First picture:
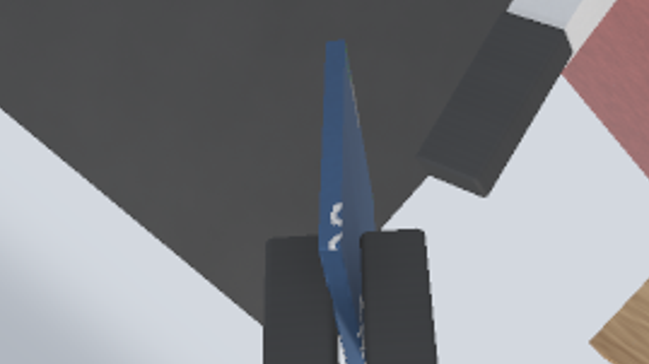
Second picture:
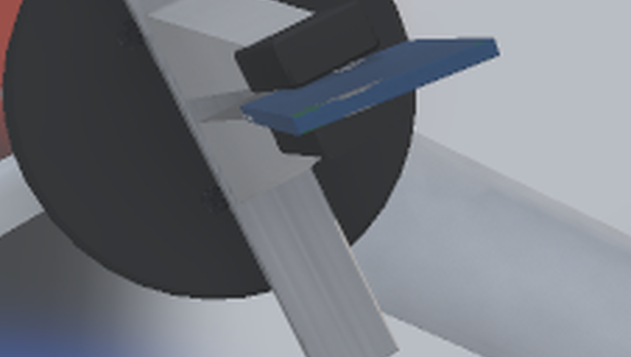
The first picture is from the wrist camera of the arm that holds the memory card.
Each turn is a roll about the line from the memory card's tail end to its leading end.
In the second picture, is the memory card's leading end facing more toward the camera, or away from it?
toward

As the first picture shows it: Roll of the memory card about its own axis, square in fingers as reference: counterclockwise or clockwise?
counterclockwise

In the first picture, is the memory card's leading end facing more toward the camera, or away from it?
away
